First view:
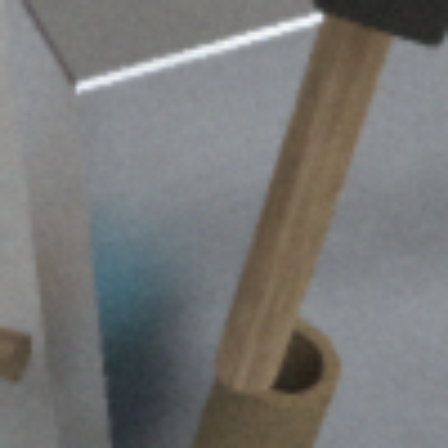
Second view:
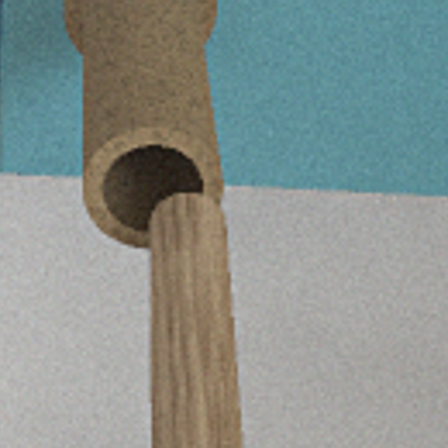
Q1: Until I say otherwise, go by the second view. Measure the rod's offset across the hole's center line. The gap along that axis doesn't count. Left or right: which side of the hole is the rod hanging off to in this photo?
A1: right

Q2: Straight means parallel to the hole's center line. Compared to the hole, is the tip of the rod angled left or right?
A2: Right.

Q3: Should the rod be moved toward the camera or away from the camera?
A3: toward the camera

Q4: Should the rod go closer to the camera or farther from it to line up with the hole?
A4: Closer
